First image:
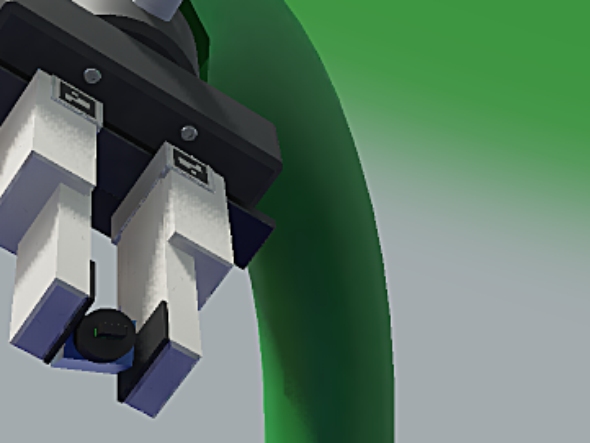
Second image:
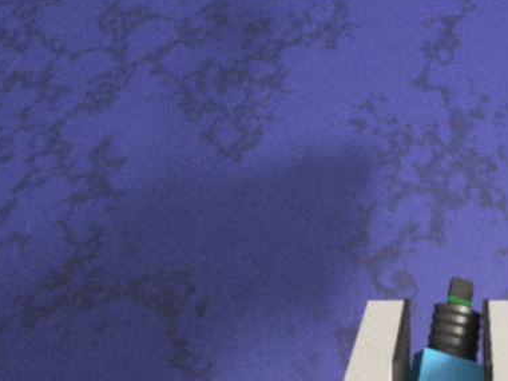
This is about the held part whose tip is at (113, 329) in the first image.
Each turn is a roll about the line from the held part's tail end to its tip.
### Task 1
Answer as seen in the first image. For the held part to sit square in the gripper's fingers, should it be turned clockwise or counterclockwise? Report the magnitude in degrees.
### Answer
20° clockwise
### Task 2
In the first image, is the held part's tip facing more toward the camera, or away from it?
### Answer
toward
